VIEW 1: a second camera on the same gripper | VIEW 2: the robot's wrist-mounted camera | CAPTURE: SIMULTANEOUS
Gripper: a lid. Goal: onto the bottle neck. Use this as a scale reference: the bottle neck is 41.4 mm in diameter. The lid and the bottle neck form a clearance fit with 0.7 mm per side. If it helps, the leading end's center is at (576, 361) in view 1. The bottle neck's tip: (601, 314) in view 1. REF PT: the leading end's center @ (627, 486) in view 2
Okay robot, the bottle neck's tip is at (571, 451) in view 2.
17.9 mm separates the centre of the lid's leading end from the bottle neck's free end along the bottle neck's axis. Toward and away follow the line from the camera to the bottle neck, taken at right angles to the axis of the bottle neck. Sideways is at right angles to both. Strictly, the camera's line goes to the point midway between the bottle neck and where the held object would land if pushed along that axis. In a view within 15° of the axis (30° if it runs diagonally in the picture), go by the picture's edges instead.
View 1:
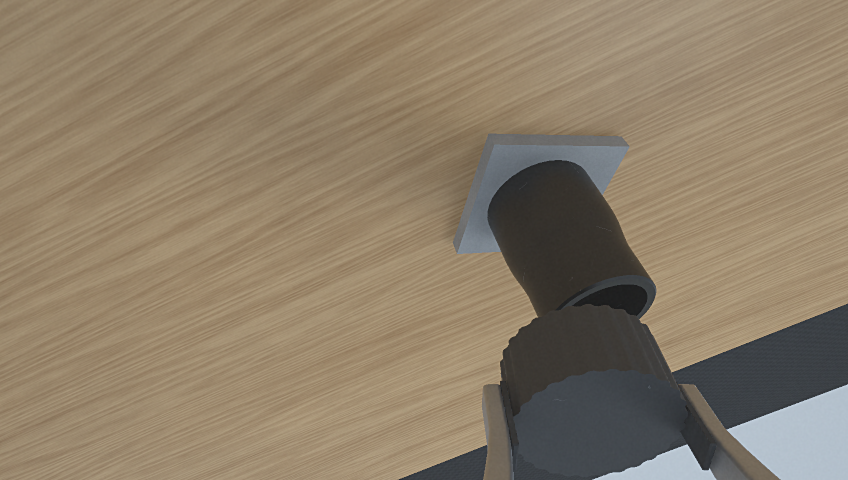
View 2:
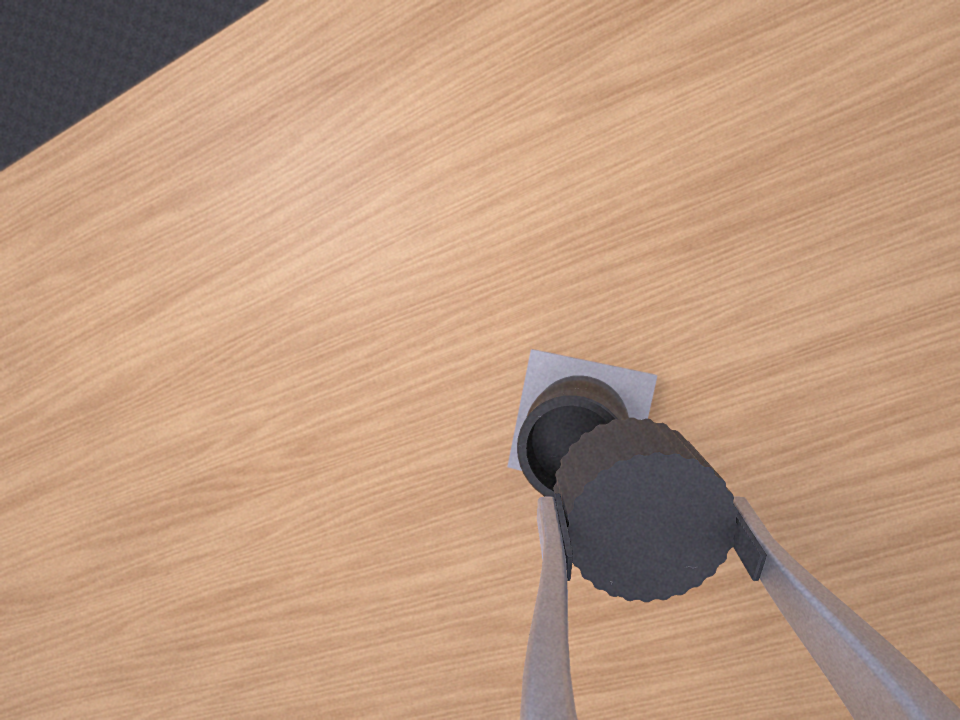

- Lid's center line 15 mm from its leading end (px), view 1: (588, 400)
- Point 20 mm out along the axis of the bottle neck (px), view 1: (629, 364)
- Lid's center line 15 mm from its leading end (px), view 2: (641, 511)
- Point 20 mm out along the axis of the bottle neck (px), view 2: (567, 465)
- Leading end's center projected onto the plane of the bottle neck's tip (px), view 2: (625, 471)
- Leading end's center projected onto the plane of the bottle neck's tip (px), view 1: (554, 315)

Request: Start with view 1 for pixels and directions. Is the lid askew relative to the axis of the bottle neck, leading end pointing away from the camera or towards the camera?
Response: Away

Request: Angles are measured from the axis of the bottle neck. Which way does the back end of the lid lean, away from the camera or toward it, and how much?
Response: Toward the camera, 18 degrees.

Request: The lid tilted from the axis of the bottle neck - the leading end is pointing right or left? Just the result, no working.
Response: Right

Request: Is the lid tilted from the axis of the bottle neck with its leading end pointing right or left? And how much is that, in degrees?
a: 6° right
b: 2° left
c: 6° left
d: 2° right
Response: a

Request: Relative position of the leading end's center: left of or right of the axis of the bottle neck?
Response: Left

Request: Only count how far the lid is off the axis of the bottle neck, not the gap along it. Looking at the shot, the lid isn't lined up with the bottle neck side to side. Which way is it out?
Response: Left

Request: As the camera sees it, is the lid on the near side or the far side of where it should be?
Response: the near side

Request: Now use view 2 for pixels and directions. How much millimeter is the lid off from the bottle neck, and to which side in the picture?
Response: 19.3 mm to the right

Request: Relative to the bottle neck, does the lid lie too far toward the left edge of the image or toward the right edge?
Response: It lies too far toward the right edge.
